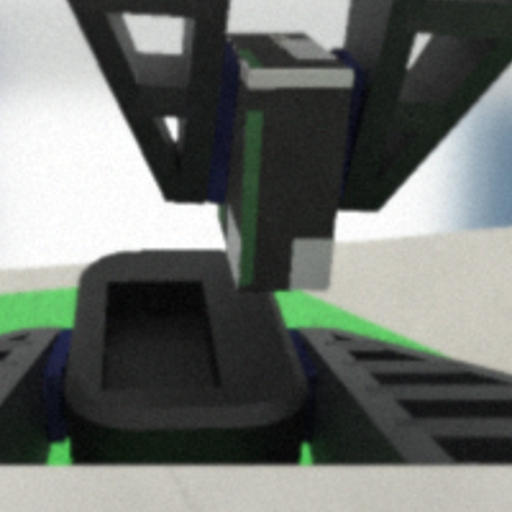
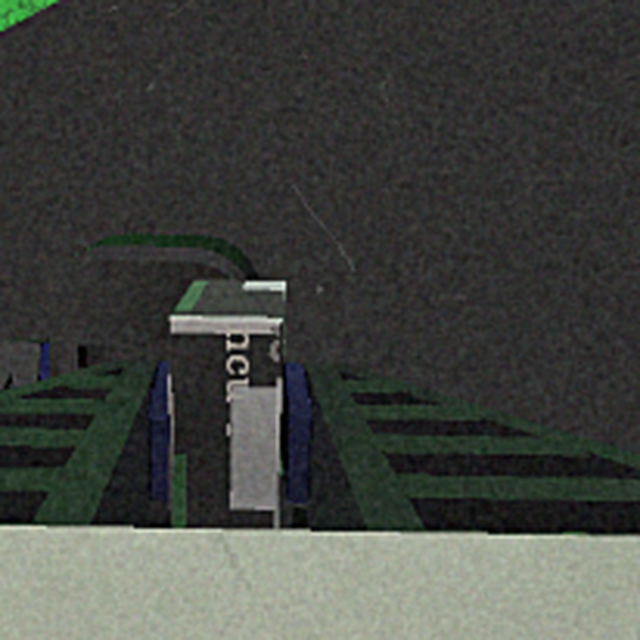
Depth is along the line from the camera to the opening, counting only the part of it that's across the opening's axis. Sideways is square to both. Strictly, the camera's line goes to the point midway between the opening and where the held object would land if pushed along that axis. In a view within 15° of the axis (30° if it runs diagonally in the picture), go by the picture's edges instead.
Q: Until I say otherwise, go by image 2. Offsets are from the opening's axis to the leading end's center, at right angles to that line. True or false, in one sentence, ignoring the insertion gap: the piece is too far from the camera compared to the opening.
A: False, it is not too far from the camera.
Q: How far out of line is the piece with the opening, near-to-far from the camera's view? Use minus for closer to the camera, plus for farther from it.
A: -15.4 mm
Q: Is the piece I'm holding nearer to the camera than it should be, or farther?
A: It's nearer than it should be.
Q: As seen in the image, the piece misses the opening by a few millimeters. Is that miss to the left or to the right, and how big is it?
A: To the right, 10.0 mm
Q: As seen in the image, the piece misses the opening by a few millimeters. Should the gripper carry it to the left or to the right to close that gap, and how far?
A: To the left, 10.0 mm
